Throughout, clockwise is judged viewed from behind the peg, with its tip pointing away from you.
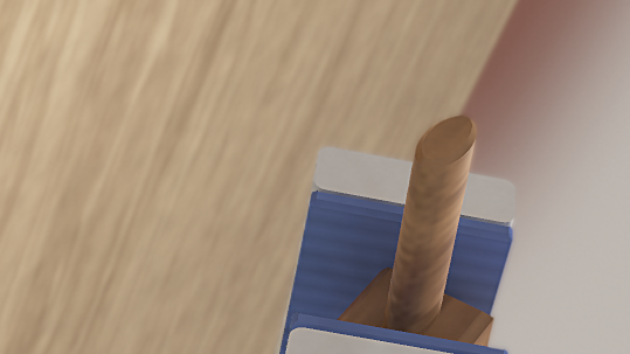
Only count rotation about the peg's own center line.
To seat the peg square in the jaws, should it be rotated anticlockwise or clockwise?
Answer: clockwise
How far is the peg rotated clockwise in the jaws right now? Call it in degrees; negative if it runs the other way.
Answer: -24.9
